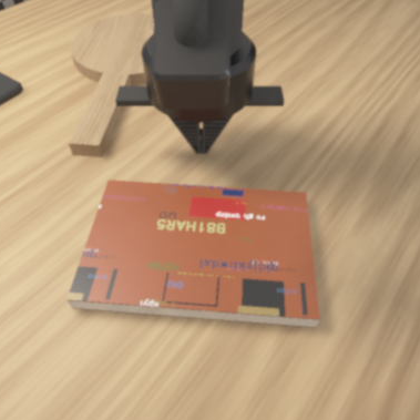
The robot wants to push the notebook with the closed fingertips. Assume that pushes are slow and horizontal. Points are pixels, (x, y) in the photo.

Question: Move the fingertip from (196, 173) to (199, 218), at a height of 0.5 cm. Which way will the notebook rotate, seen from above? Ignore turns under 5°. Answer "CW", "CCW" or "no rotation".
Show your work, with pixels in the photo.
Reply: In the photo, it goes mostly down.
The center of mass is at (199, 245).
The push's line passes through the center of mass.
Pushing down, through the center of mass, slides it with almost no turn.
Answer: no rotation
